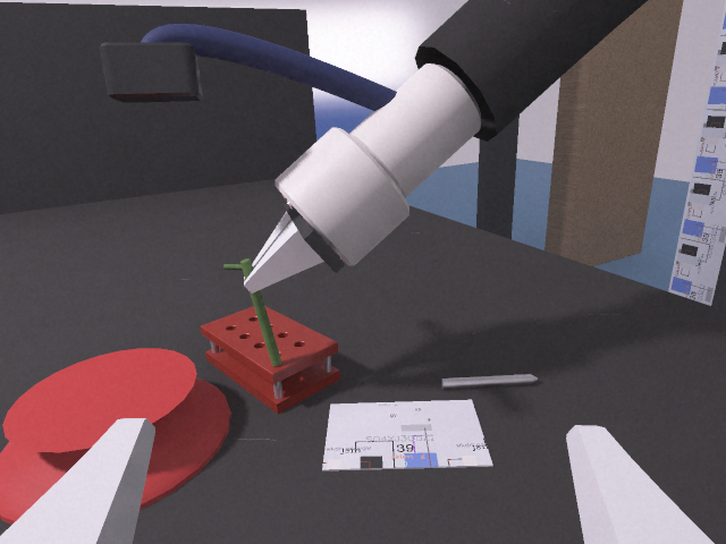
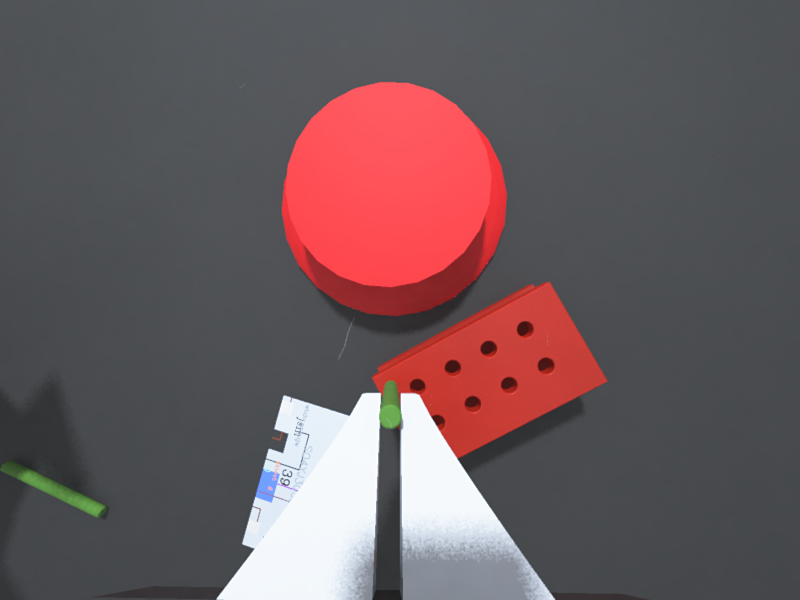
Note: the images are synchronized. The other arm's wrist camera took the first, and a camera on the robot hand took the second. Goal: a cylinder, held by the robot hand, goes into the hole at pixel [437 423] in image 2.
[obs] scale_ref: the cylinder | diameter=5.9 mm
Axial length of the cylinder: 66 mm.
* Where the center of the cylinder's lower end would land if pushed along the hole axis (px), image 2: [391, 386]
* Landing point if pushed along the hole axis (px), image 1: [277, 365]
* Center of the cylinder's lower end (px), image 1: [277, 364]
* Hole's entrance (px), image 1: [299, 343]
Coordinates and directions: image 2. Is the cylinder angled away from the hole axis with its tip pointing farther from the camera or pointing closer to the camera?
Farther
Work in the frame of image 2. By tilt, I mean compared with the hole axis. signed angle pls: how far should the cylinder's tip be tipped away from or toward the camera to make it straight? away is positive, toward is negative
-8.8°
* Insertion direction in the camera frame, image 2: [0.08, 0.02, 1.00]
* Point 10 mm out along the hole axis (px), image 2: [438, 432]
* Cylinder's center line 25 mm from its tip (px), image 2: [390, 394]
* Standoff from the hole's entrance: 0.6 mm
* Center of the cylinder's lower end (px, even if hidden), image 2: [390, 386]
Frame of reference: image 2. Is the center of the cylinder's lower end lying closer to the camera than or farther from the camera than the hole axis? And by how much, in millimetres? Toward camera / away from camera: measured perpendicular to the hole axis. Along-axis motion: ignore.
15.3 mm closer
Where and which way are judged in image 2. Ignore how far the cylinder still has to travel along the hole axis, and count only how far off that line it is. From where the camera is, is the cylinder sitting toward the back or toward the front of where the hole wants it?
front
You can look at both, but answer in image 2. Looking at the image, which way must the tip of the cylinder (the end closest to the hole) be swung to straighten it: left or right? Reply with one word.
right
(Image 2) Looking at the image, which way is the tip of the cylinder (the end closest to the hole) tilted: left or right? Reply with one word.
left
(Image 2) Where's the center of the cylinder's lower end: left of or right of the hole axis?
Left
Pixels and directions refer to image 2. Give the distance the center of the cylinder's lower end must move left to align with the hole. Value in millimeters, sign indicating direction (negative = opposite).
-21.6
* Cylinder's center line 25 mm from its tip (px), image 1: [265, 326]
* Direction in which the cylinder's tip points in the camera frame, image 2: [0.00, 0.17, 0.98]
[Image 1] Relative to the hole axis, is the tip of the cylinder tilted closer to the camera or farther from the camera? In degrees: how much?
4.2° closer
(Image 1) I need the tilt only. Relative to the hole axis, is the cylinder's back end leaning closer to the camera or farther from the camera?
Farther
